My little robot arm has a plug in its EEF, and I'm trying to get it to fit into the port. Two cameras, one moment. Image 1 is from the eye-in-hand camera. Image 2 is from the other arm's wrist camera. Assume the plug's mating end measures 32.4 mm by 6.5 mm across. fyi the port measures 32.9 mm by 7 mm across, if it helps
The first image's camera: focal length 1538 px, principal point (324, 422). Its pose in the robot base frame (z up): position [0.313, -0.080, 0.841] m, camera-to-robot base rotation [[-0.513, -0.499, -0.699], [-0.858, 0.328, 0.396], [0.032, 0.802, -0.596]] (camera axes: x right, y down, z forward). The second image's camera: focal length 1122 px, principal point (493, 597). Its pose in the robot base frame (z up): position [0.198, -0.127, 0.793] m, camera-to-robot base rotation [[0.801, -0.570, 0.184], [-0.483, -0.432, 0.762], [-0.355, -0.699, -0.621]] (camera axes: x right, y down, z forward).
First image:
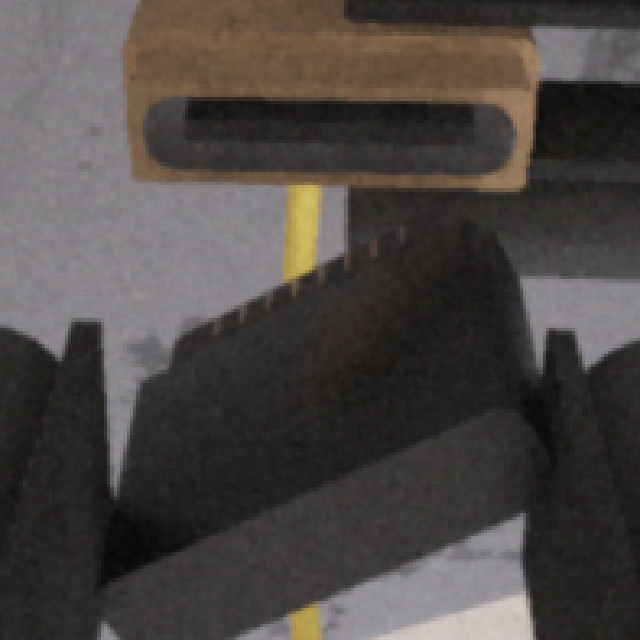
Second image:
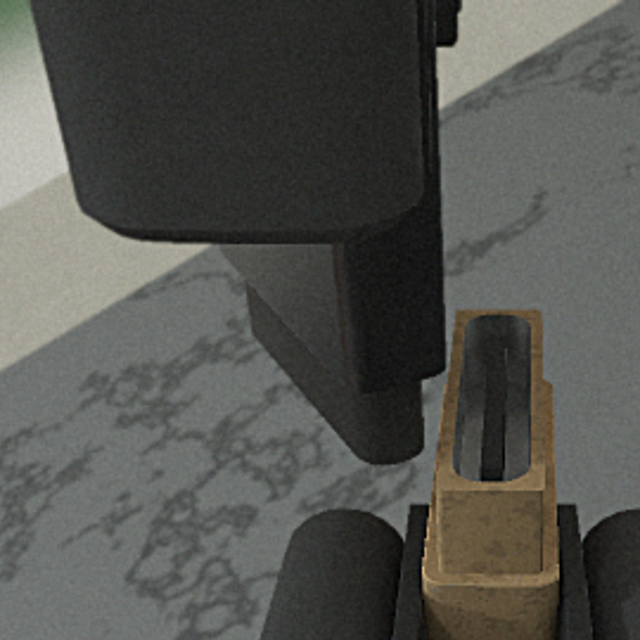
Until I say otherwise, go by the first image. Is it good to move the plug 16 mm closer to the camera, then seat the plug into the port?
Not yet. Roll the plug 30° clockwise, as seen from its tail end. Then make that move, and push it straight in.

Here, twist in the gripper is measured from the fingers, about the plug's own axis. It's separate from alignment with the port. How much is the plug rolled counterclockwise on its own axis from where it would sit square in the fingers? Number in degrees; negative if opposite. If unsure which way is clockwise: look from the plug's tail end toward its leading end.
30
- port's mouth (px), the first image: (329, 137)
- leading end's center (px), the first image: (325, 297)
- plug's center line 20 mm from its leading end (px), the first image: (323, 411)
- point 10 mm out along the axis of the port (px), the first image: (328, 183)
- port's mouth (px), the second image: (495, 388)
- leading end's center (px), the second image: (331, 385)
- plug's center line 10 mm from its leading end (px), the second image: (321, 287)
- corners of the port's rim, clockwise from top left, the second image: (466, 314), (530, 314), (530, 482), (449, 481)
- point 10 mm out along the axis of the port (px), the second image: (494, 290)
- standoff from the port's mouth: 0 mm
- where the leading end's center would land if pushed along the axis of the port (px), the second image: (331, 386)
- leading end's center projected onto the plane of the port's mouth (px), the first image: (325, 296)
